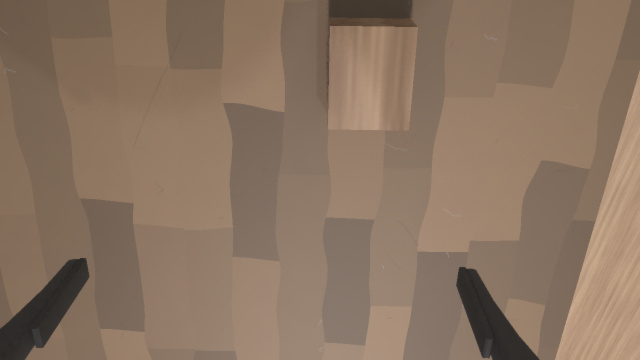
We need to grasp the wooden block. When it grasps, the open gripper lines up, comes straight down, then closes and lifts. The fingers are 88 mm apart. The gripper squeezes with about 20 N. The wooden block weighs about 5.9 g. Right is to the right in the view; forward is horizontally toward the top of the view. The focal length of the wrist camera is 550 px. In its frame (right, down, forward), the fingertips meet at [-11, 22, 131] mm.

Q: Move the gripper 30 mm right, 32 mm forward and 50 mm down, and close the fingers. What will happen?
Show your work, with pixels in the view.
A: Open fingertips: [235, 80] and [531, 87]
Their height above the table: 6 mm
Way in: clear.
The fingers overlap it by 8 mm from their tips.
Width at the pads: 23 mm
Once gripped, the pads press on it head-on.
Weight: about 5.9 g
Center of mass: [369, 74], 3 mm horizontally from the middle of where it's gripped
The pads can hold that.
Answer: It's held firmly, and lifts cleanly.

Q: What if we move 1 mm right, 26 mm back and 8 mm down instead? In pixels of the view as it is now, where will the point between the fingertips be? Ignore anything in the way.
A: [282, 333]

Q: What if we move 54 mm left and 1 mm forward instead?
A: [47, 265]

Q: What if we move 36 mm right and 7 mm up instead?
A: [430, 289]

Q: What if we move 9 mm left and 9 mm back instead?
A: [237, 301]

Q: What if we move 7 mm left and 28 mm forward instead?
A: [235, 161]
